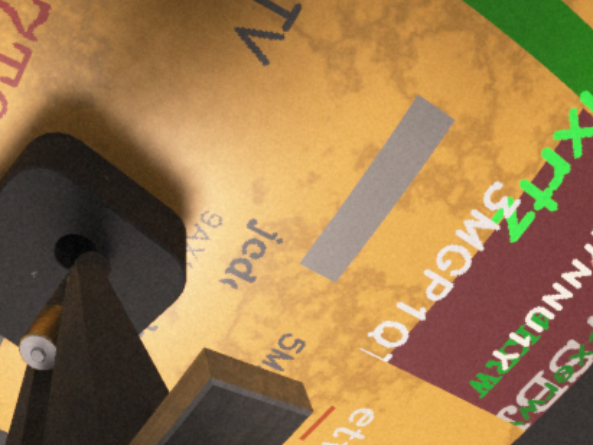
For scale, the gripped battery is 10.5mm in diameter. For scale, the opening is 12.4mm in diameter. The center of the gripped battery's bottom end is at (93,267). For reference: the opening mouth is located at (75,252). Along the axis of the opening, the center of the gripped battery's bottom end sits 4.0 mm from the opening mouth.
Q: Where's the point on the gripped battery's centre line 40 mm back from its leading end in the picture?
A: (45,343)
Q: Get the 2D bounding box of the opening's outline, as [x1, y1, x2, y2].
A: [54, 234, 96, 270]
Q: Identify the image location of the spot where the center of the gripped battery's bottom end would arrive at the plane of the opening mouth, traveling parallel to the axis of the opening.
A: (95,260)
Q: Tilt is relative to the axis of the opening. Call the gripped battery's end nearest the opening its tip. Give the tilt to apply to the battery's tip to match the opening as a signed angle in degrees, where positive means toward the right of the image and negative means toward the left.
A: -10.1°
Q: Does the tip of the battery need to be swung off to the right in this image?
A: No.
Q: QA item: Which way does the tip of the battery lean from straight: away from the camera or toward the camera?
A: The tip leans 3.0° away from the camera.
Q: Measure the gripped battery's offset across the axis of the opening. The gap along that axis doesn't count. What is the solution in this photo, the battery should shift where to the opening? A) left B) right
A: A
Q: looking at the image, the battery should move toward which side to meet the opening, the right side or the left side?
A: the left side
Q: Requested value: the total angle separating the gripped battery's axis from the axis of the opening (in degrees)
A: 10.6 degrees
